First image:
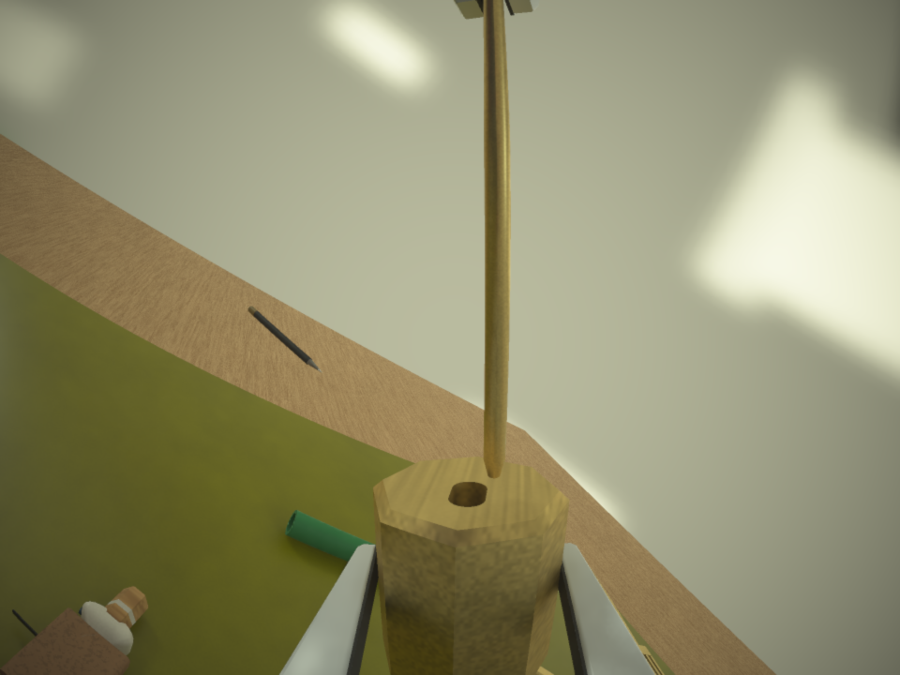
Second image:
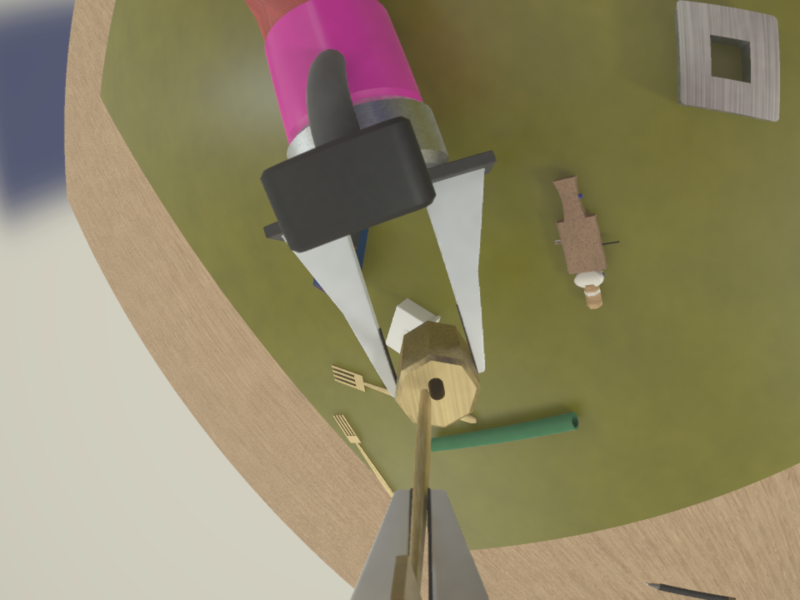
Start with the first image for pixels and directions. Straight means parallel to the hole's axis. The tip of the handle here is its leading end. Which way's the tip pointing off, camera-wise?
Away from the camera.
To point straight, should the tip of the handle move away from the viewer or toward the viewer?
toward
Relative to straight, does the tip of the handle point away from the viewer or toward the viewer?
away
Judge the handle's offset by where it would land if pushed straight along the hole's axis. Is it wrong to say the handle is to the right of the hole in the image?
No
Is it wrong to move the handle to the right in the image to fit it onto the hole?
Yes
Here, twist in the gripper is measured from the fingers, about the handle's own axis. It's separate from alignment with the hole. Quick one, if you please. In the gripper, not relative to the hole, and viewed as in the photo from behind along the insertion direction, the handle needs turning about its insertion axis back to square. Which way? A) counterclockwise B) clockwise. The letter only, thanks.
B
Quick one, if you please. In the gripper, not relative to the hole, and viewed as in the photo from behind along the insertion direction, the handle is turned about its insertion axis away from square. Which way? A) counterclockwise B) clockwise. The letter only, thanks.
A
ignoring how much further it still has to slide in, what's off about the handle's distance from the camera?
it's too close
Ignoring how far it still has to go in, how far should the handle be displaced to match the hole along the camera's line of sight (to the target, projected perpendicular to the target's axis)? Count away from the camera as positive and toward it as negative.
+1.5 mm
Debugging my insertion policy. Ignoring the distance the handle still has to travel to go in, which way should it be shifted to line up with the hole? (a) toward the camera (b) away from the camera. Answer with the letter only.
b
